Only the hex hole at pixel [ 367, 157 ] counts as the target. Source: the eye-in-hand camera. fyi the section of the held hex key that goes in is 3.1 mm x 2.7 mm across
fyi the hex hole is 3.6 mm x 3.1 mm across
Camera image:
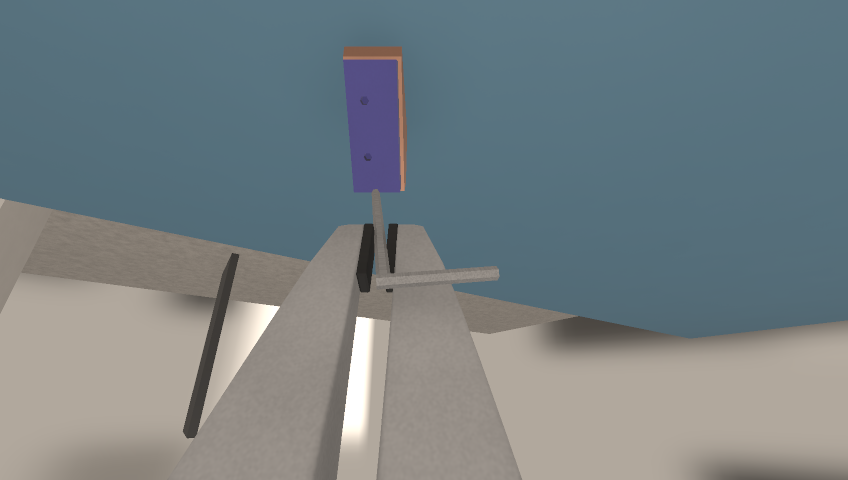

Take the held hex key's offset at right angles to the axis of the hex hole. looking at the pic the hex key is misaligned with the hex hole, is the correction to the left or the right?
to the left
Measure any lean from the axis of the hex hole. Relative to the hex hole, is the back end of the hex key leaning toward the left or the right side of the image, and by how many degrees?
Toward the right side, 9 degrees
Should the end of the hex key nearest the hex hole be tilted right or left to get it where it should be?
right
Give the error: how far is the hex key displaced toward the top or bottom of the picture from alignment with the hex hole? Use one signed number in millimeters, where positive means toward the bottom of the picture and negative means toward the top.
+9.0 mm
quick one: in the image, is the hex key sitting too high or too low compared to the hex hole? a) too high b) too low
b
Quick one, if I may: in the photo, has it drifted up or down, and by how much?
Down, 9.0 mm
